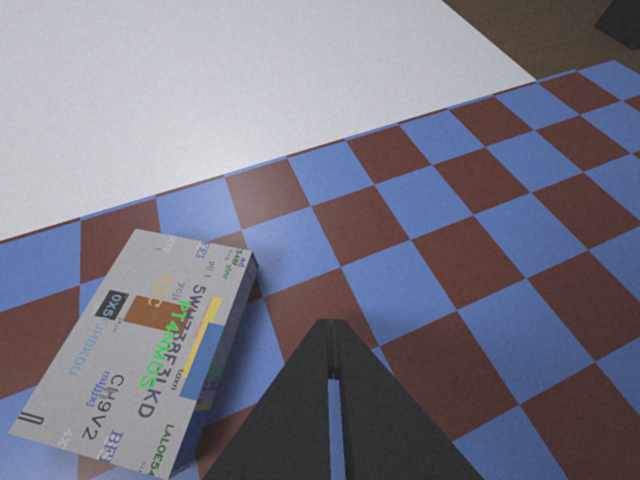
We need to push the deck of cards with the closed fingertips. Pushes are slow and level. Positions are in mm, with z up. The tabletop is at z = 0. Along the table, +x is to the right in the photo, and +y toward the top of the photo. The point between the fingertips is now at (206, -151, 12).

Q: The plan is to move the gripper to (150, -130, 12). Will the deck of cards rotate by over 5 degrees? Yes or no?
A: Yes

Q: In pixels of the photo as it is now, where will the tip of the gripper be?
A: (210, 277)

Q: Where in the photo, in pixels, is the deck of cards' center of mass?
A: (159, 332)

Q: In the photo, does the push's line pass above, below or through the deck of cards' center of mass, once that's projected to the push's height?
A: Above it

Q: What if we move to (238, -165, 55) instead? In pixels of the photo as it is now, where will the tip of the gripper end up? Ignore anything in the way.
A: (460, 341)

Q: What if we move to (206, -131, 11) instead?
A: (329, 278)

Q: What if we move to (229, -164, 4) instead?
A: (385, 357)

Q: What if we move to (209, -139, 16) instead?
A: (338, 292)
